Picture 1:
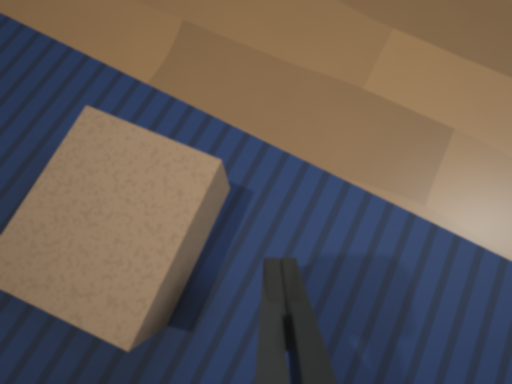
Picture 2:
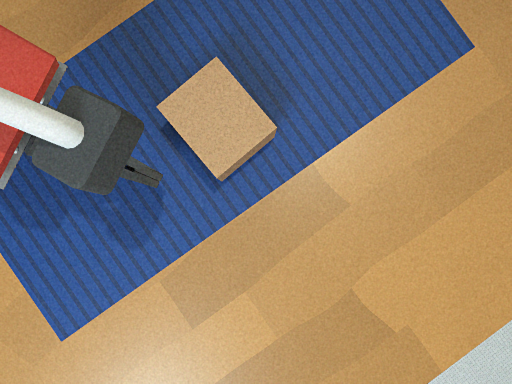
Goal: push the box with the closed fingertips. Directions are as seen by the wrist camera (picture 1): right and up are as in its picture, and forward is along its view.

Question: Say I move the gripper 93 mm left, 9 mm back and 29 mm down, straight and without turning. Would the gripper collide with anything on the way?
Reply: Yes
